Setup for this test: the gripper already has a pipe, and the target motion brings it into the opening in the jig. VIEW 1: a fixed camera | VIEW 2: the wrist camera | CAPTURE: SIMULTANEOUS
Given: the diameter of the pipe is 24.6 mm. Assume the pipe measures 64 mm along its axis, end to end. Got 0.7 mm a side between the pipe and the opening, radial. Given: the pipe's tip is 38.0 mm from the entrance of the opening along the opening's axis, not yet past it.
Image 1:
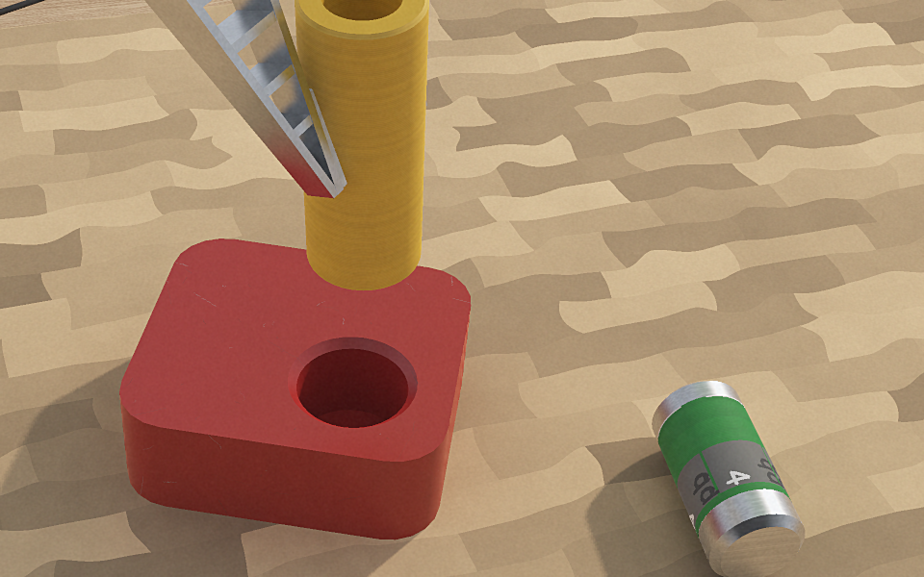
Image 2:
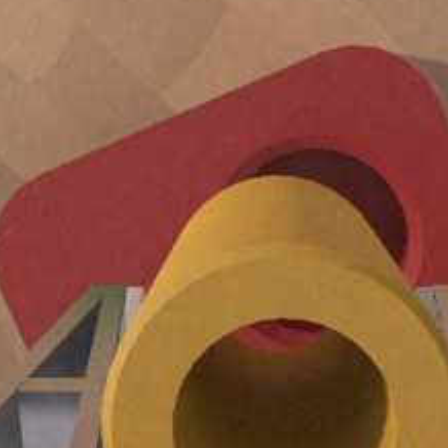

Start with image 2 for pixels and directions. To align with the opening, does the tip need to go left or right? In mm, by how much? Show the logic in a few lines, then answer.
Tip at [277, 286], opening at [315, 244]
Gap along the axis ≈ 38.0 mm
Pushed straight in, it lands at [300, 243]
Its miss has a component of 14.6 px left
Scale that way ≈ 7.17 px/mm
Offset = 14.6 / 7.17 = 2.0 mm
So: 2.0 mm right

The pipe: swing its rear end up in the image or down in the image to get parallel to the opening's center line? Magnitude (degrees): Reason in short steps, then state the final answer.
Tip at [277, 286]
50 mm back along its center line: [282, 382]
If it were straight, that would be at [222, 387]
The difference has a component of 4.7 px up in the image
At about 12.72 px/mm, that's 4.7 / 12.72 = 0.4 mm
Its rear end leans asin(0.4 / 50) = 0° that way
So: 0 degrees

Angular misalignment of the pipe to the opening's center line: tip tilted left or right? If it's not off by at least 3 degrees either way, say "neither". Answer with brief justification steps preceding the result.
Tip at [277, 286]
50 mm back along its center line: [282, 382]
If it were straight, that would be at [222, 387]
The difference has a component of 59.3 px right
At about 12.93 px/mm, that's 59.3 / 12.93 = 4.6 mm
Its rear end leans asin(4.6 / 50) = 5° that way, so its tip points left
So: Left
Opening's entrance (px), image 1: [352, 381]
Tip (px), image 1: [364, 249]
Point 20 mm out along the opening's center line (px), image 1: [355, 316]
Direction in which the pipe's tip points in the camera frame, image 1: [-0.04, 0.70, 0.71]
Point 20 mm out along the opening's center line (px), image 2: [305, 264]
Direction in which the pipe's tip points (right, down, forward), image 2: [0.00, -0.20, 0.98]
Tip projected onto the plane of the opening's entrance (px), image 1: [357, 376]
